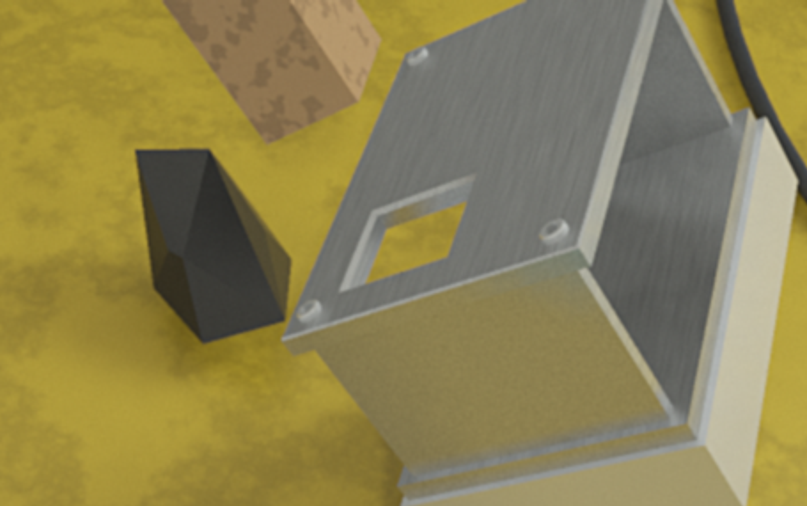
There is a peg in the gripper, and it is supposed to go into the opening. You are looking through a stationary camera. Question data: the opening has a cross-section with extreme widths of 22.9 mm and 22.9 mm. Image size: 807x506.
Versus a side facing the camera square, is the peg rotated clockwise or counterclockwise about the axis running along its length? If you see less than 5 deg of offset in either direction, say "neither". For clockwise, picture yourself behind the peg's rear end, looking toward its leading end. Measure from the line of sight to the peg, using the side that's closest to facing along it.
Clockwise

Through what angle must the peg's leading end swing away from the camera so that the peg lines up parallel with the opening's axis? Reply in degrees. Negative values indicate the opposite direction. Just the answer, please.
0

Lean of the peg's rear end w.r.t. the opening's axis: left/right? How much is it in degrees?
0 deg

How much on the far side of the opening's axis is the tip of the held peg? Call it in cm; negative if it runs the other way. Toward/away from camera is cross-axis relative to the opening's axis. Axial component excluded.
0.18

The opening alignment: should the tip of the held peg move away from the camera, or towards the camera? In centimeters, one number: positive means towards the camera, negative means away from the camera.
0.18

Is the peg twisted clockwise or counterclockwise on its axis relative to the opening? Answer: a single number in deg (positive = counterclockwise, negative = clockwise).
4
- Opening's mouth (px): (407, 232)
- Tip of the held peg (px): (324, 92)
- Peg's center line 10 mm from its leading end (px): (293, 48)
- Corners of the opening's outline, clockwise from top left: (374, 212), (472, 177), (444, 255), (343, 288)
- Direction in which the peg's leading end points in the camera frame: [0.57, 0.63, 0.53]
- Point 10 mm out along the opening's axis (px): (380, 193)
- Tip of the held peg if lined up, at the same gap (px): (317, 102)
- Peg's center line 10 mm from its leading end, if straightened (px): (293, 48)
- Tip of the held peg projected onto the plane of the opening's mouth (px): (414, 222)
